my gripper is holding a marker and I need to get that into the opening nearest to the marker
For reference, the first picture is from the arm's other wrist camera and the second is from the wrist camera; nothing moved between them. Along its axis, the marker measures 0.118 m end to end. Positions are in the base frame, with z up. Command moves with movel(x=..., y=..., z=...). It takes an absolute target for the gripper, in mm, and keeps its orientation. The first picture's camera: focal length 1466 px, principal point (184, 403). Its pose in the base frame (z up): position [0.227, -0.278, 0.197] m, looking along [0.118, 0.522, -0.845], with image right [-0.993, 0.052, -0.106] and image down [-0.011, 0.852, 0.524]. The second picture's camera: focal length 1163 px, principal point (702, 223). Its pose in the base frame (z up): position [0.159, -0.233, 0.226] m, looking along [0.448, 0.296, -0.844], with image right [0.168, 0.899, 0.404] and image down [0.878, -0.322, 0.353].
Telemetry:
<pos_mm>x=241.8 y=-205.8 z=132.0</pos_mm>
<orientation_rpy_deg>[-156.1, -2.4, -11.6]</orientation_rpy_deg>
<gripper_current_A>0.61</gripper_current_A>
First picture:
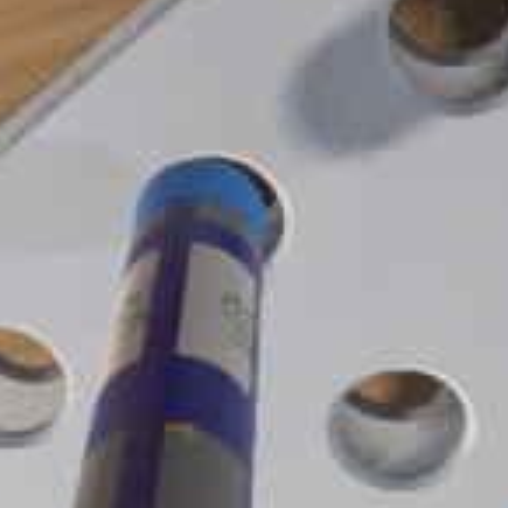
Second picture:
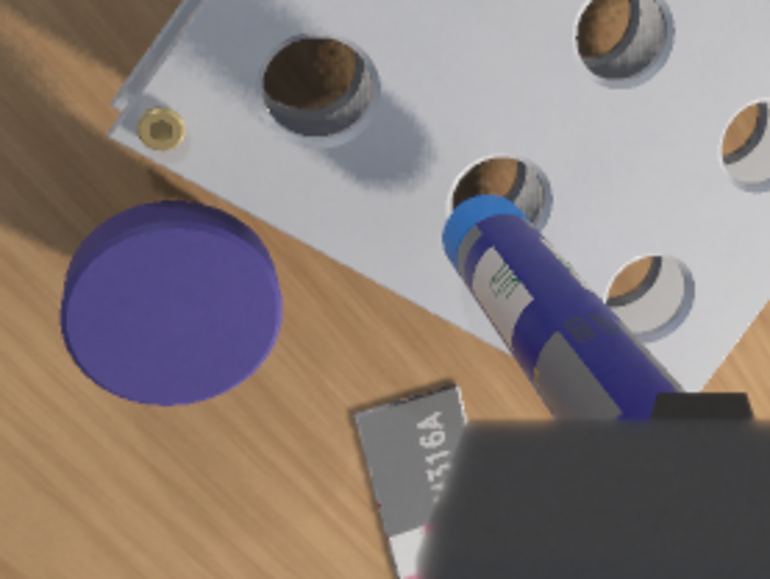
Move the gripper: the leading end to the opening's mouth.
movel(x=241.4, y=-200.3, z=123.4)
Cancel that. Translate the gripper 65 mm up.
movel(x=241.8, y=-205.8, z=197.0)
